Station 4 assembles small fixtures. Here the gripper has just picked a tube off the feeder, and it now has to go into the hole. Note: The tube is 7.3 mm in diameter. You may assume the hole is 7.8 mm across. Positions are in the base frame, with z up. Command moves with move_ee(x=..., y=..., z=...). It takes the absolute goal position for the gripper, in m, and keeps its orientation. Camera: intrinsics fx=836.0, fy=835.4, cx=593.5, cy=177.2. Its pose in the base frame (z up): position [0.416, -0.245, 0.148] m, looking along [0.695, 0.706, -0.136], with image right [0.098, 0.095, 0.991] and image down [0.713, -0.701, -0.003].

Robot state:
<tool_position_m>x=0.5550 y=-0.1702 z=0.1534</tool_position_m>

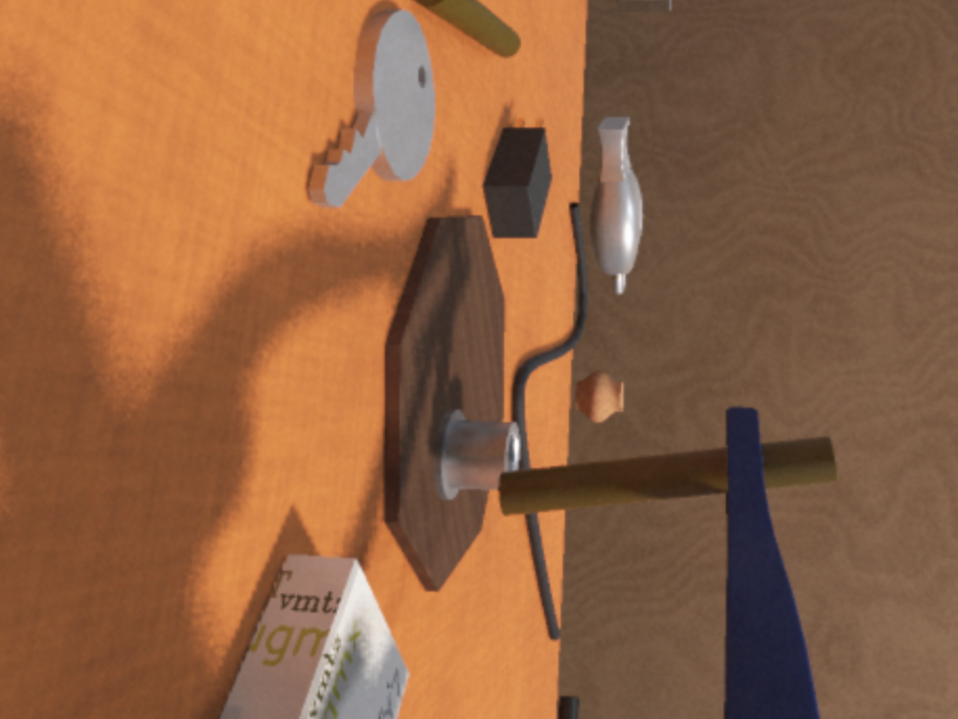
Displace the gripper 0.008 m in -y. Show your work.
Now at x=0.5550 y=-0.1702 z=0.1534
Move by x=0.0000 y=-0.0080 z=0.0000
x: 0.5550 + 0.0000 = 0.5550
y: -0.1702 - 0.0080 = -0.1782
z: 0.1534 + 0.0000 = 0.1534
=> move_ee(x=0.5550, y=-0.1782, z=0.1534)
